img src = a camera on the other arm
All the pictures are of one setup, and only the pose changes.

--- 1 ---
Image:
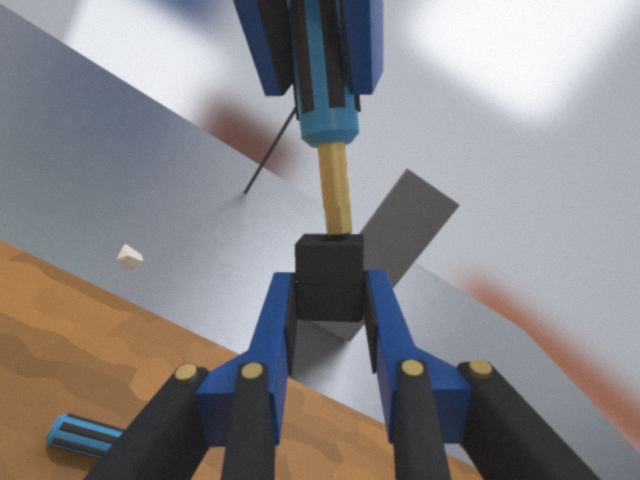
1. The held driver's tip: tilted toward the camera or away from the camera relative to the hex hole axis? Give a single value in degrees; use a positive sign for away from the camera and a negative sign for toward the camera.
-5.3

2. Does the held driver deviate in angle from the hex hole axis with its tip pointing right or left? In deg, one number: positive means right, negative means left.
5.5

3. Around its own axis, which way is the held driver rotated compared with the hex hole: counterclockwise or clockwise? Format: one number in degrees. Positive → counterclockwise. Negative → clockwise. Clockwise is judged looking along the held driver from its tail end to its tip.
-14.4

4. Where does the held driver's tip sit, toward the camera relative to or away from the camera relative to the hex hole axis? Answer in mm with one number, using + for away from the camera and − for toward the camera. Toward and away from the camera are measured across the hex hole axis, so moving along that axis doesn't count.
4
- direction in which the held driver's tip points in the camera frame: [0.10, 0.99, 0.09]

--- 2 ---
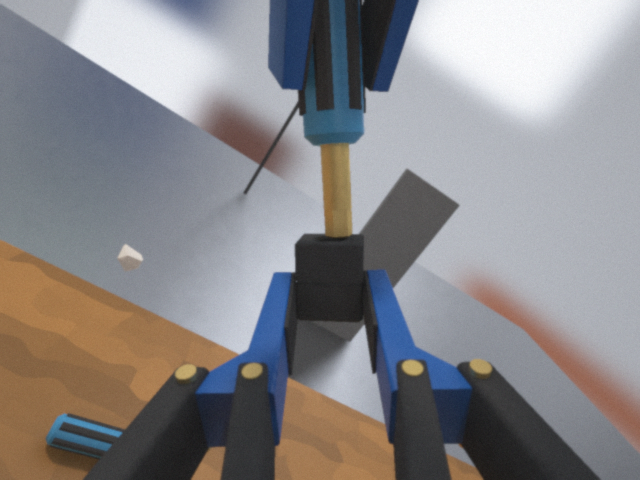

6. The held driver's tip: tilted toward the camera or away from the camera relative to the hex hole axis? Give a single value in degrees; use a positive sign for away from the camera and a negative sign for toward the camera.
-0.4

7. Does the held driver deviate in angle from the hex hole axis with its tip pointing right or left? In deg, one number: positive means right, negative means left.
3.0

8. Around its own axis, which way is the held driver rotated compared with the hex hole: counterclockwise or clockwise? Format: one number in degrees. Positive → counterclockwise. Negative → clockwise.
13.0

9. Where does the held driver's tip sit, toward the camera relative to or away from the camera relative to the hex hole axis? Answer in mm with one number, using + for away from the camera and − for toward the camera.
3
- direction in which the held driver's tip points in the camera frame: [0.06, 0.98, 0.18]

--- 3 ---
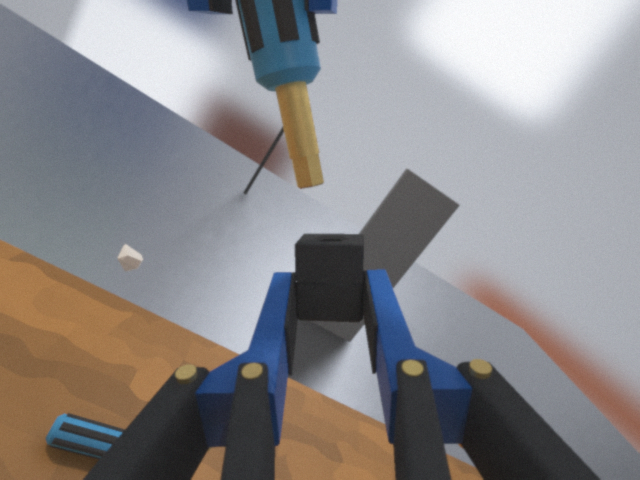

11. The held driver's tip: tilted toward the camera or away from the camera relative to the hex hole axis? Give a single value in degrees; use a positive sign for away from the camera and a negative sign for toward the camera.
3.2

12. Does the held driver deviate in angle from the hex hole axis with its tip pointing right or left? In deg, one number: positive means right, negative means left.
10.8

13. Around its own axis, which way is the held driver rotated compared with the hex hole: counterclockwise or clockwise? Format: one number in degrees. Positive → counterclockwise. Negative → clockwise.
-15.4

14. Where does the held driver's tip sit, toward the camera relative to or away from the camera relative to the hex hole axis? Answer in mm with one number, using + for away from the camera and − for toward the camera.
-3
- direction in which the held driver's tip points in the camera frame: [0.19, 0.95, 0.24]

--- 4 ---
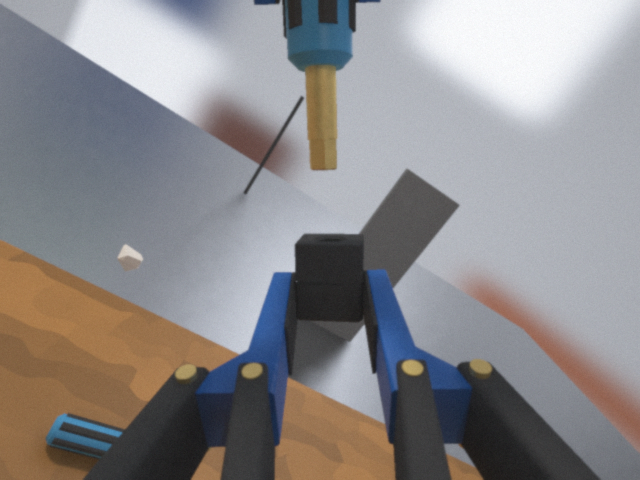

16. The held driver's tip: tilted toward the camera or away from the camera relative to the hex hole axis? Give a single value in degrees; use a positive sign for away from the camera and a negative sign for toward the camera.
2.0

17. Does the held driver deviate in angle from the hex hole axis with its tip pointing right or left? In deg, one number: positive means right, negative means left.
1.4

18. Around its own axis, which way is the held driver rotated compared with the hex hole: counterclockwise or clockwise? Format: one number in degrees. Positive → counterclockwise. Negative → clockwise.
-16.4

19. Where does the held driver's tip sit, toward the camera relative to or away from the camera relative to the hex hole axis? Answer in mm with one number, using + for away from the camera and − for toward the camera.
-1
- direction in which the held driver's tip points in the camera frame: [0.03, 0.97, 0.22]

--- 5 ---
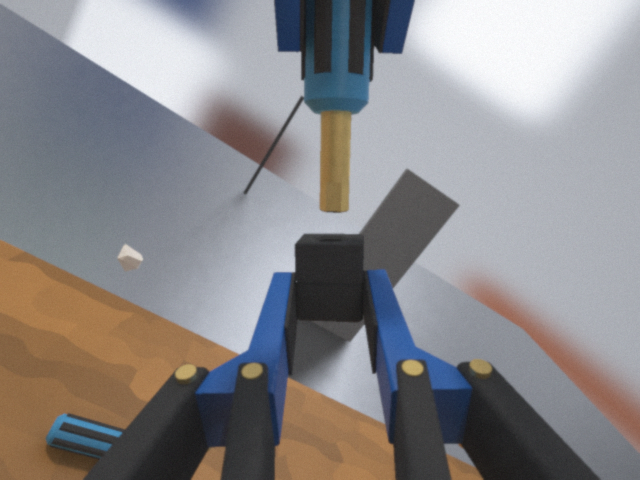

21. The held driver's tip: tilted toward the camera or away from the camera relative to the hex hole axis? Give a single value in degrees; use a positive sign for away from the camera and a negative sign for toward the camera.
0.4

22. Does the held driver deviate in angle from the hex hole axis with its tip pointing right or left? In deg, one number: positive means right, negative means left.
-1.1

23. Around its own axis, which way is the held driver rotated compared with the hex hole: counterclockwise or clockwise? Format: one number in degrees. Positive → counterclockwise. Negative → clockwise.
1.2

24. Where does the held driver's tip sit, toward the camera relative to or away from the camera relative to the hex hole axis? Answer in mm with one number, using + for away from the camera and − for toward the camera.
-3
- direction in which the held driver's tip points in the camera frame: [-0.01, 0.98, 0.20]

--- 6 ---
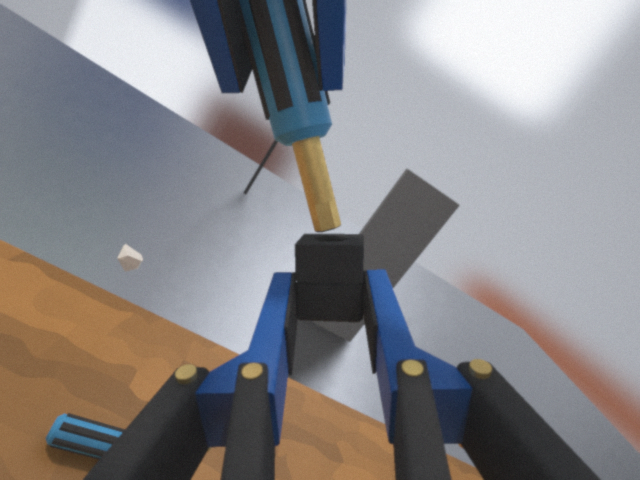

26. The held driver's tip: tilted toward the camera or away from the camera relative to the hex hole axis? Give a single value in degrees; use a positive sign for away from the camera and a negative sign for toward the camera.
-1.5

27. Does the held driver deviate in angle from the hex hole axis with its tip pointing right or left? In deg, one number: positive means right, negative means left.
14.2

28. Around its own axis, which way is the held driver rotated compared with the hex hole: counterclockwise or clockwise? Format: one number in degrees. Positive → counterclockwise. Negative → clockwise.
7.8

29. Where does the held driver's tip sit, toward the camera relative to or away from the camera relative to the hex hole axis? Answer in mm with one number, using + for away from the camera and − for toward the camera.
3
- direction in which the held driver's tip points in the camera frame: [0.25, 0.96, 0.15]

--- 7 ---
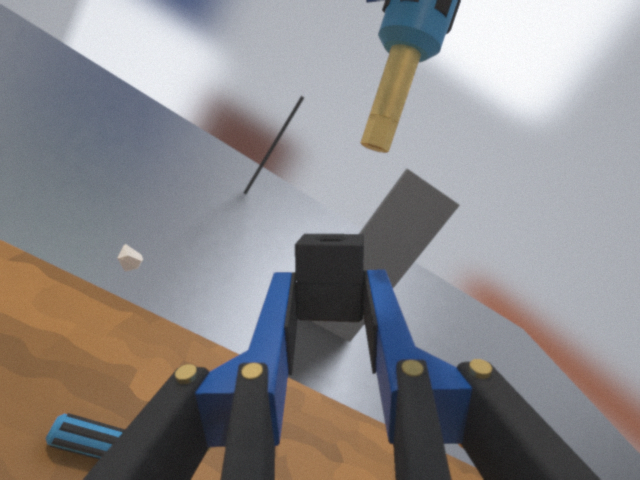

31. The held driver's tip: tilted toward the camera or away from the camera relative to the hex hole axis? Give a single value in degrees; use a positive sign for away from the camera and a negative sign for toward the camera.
-5.2

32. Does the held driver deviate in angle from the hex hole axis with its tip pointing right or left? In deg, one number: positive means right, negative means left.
-17.7

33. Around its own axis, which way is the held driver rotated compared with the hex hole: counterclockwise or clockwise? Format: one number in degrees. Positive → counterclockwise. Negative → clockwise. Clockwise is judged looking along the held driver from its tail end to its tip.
0.4

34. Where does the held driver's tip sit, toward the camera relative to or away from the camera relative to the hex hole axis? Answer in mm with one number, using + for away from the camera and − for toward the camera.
-1
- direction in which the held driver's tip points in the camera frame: [-0.30, 0.95, 0.12]

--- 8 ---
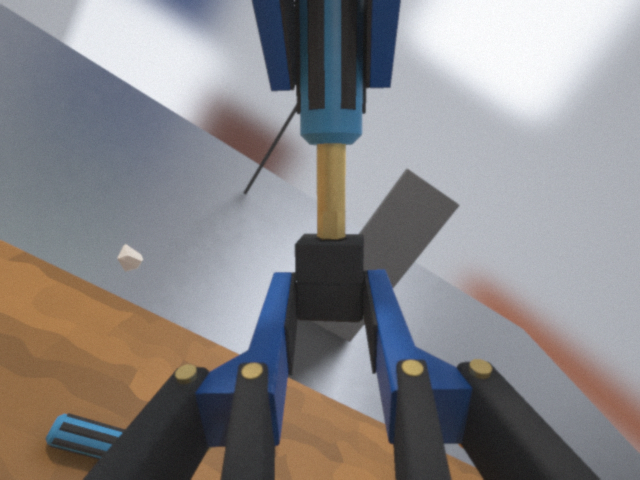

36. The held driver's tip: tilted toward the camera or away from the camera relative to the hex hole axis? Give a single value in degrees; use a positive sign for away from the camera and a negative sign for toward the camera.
0.0

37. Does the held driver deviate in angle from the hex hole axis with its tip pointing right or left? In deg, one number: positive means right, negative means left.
0.0

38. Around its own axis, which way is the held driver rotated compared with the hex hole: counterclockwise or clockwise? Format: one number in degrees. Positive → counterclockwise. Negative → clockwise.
0.0

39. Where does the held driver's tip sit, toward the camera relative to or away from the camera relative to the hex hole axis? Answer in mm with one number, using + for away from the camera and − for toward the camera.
0
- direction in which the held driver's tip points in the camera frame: [0.01, 0.98, 0.19]
